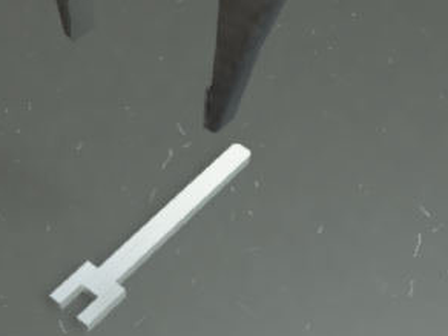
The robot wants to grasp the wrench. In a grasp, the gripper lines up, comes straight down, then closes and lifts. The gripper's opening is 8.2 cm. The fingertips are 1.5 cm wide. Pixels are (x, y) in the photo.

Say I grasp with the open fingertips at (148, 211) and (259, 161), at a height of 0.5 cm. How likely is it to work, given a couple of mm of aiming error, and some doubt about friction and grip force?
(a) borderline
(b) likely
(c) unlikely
a
